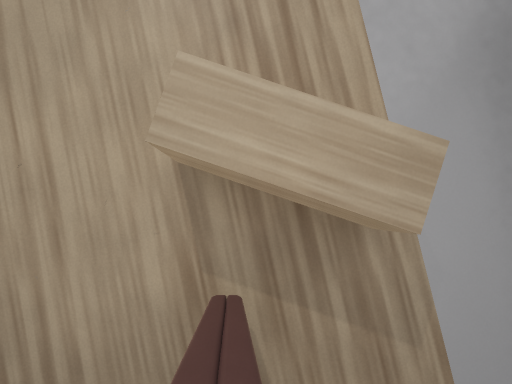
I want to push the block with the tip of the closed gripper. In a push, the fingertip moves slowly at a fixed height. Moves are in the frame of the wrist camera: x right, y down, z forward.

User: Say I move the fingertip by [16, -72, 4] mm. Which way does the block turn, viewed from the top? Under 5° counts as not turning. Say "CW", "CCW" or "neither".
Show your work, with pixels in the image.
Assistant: The push goes from [227, 303] to [273, 92].
In the image, it goes mostly up.
The center of mass is at [290, 153]. Projected to the push's height, it's at [288, 157].
The push's line passes left of the center of mass.
Pushing up, left of the center of mass, turns it clockwise.
Answer: CW
